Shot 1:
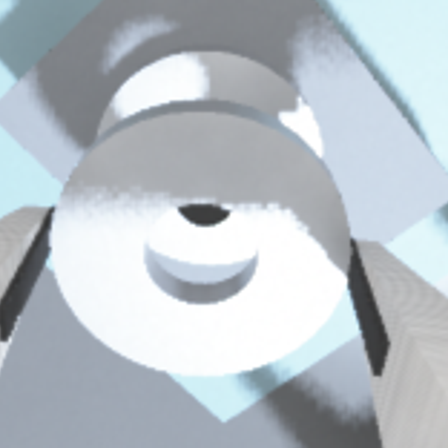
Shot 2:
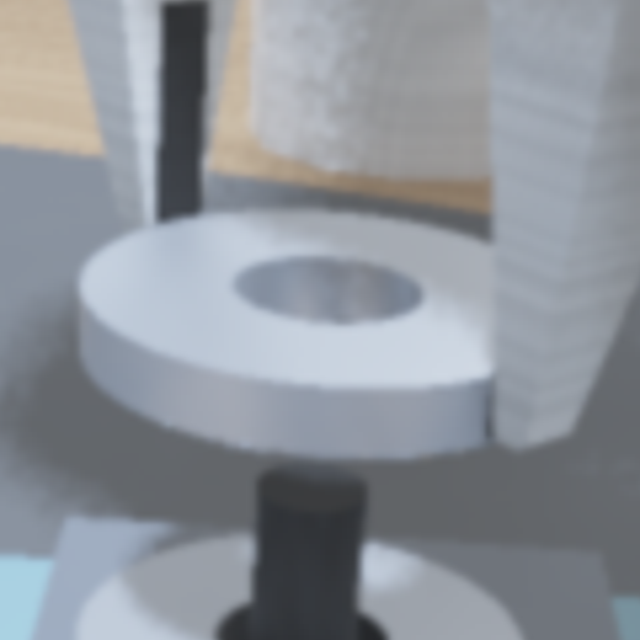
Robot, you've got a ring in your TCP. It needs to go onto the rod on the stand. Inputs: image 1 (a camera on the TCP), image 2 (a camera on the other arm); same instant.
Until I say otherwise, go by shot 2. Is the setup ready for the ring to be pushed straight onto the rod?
Yes. It's lined up and straight, so slide it straight on.
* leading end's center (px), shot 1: (203, 236)
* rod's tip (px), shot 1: (205, 200)
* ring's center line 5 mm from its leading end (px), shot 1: (201, 252)
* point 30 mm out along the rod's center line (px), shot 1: (196, 296)
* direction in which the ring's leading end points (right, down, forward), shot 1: [-0.01, -0.45, 0.89]
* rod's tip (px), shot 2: (312, 486)
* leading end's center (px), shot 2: (323, 354)
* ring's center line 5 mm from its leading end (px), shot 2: (327, 302)
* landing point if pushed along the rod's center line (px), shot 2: (314, 487)
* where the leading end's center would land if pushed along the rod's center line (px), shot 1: (206, 200)
